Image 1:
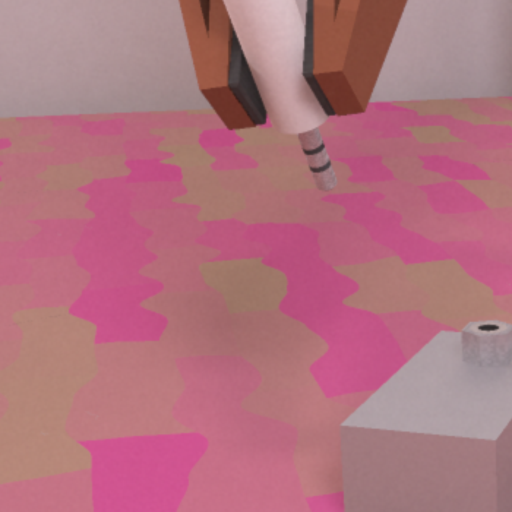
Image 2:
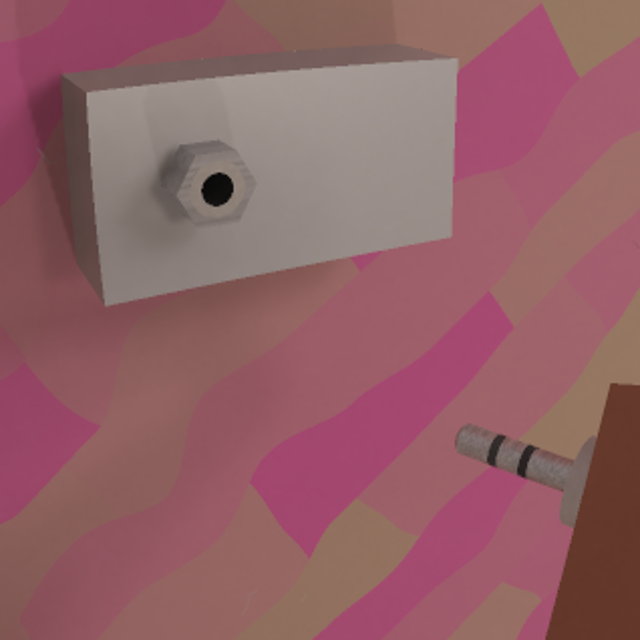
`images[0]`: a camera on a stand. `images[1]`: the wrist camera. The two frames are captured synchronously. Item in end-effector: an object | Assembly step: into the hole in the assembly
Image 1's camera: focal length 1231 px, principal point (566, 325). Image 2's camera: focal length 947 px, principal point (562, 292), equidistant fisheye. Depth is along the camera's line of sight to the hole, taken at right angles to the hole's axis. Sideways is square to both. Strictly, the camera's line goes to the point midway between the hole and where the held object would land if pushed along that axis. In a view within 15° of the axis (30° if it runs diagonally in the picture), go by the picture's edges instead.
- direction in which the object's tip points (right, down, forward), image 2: [-0.91, -0.27, 0.32]
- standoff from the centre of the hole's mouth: 28 mm
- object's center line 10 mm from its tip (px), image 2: (544, 467)
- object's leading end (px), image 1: (328, 186)
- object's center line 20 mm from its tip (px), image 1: (290, 83)
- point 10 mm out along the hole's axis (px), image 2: (249, 212)
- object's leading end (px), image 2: (460, 436)
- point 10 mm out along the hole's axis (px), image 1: (487, 274)
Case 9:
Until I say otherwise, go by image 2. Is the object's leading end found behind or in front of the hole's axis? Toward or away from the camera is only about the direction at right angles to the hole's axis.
behind
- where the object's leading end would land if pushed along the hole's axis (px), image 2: (340, 342)
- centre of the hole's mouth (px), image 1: (488, 327)
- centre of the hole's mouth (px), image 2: (217, 189)
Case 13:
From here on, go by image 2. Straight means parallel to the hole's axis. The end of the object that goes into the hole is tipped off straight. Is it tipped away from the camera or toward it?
toward
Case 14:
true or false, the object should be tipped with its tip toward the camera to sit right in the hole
false
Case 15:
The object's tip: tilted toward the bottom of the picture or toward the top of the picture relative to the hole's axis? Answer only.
down
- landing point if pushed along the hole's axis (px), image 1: (336, 344)
